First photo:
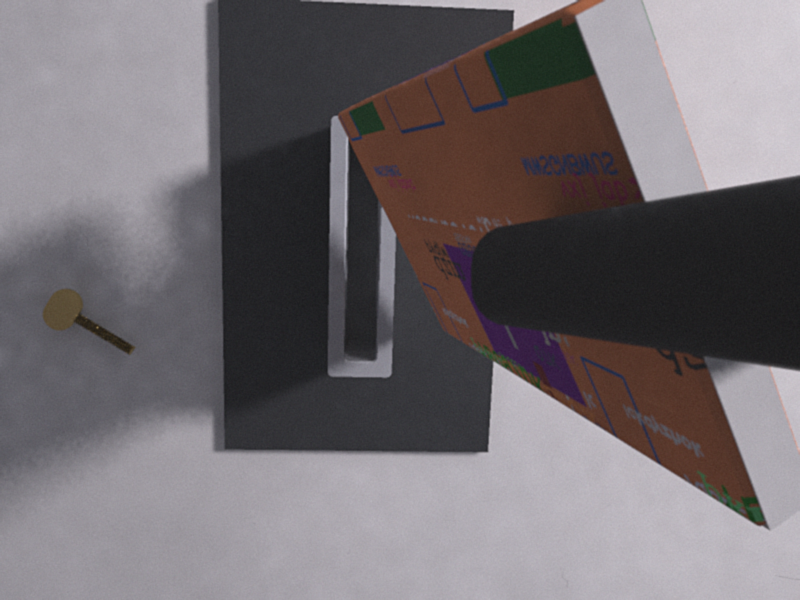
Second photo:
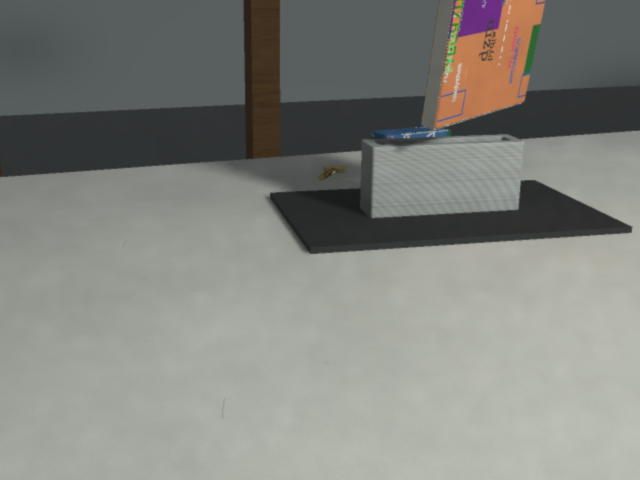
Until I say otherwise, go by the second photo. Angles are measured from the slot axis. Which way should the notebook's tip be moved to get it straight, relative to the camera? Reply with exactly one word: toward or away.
toward
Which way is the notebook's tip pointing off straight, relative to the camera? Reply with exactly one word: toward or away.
away
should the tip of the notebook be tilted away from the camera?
no
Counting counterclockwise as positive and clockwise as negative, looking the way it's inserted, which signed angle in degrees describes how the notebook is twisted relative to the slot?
29°
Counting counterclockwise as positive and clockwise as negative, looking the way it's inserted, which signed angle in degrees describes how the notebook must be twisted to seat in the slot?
-29°
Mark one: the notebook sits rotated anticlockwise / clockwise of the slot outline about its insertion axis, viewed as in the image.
anticlockwise
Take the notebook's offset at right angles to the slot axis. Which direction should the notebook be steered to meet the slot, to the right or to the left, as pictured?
It should be steered to the left.
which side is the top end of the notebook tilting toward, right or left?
right
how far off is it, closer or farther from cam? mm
closer, 7.1 mm
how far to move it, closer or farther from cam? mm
farther, 7.1 mm
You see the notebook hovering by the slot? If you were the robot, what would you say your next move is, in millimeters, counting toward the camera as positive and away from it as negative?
-7.1 mm
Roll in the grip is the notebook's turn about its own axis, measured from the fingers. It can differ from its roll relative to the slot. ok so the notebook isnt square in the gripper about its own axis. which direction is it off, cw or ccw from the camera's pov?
ccw
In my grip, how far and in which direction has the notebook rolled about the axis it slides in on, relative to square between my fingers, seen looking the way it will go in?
29° counterclockwise
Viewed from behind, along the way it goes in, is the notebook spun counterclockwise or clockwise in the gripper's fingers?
counterclockwise
